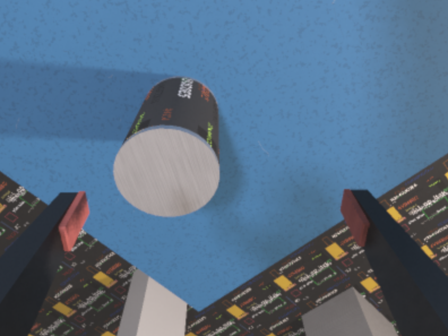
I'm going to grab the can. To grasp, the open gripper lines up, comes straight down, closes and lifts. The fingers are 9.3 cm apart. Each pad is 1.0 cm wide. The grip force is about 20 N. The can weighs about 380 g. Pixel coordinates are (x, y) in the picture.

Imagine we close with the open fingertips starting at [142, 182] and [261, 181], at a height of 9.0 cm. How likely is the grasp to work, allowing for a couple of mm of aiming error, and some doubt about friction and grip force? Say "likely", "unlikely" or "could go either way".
unlikely
